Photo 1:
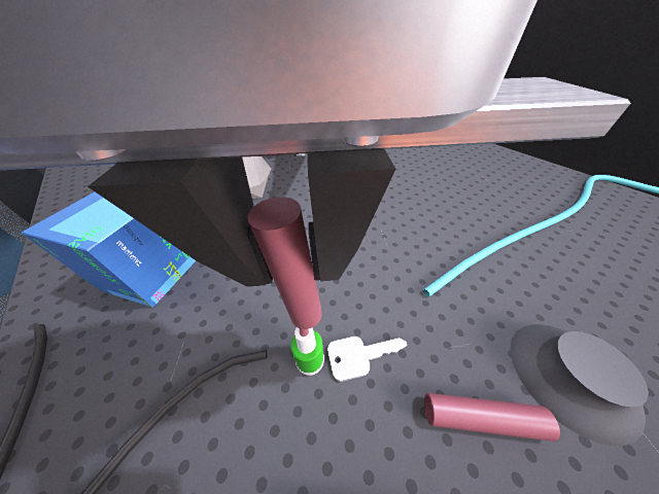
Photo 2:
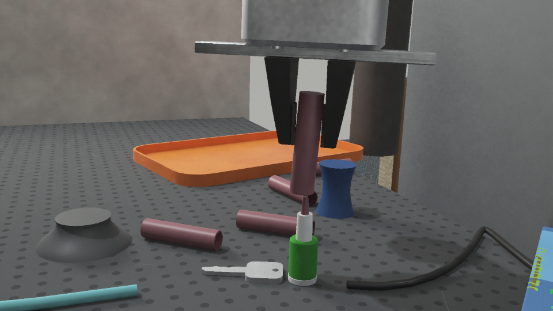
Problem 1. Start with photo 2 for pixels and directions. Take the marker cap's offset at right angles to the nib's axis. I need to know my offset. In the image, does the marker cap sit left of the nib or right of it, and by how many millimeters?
Left of it, 2.5 mm
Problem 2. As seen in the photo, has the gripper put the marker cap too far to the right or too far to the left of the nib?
It has put it too far to the left.
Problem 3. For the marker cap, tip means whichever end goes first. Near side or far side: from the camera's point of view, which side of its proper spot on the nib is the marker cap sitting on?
Near side
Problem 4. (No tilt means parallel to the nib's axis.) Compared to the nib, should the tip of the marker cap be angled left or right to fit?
Right.
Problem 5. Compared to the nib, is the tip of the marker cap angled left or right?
Left.
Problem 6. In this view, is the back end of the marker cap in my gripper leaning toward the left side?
No
